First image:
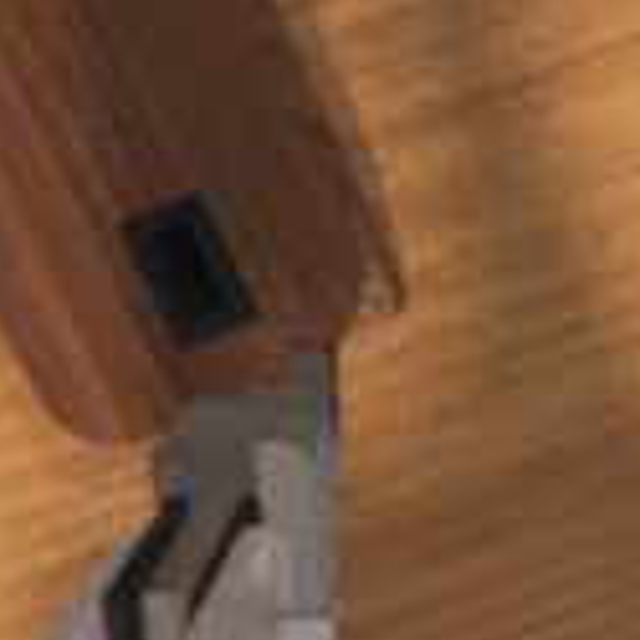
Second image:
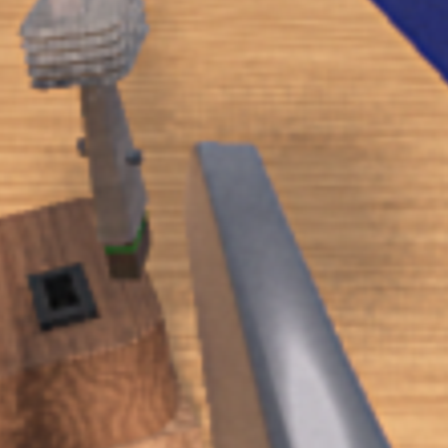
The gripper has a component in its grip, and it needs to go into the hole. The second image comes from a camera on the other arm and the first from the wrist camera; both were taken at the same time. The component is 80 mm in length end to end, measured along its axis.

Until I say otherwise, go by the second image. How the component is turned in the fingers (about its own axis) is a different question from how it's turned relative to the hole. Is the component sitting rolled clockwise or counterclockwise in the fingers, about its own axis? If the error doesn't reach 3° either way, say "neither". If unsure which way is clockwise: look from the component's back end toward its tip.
neither
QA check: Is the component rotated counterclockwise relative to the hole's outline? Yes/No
No
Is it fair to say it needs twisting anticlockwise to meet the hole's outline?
Yes
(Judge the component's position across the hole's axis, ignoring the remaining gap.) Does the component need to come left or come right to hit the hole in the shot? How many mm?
Left, 15.0 mm
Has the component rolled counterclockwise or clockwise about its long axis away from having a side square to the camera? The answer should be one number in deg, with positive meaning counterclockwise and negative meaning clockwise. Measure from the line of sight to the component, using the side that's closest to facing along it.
-16
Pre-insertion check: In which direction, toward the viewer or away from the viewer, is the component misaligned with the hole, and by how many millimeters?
Toward the viewer, 18.2 mm
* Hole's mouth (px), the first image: (187, 272)
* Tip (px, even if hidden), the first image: (318, 389)
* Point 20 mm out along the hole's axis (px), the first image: (151, 311)
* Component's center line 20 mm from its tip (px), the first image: (293, 440)
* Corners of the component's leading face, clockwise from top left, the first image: (295, 345), (336, 345), (340, 432), (301, 431)
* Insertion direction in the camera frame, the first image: [0.00, -0.35, 0.94]
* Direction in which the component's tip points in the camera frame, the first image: [0.00, -0.35, 0.94]
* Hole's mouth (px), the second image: (60, 291)
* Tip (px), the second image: (132, 262)
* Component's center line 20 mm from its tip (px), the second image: (113, 169)
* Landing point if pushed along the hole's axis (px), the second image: (144, 323)
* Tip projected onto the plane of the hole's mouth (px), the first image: (333, 358)
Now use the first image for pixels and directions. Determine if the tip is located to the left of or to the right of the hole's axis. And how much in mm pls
Right, 20.0 mm
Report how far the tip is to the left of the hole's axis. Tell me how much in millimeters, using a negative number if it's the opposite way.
-20.0
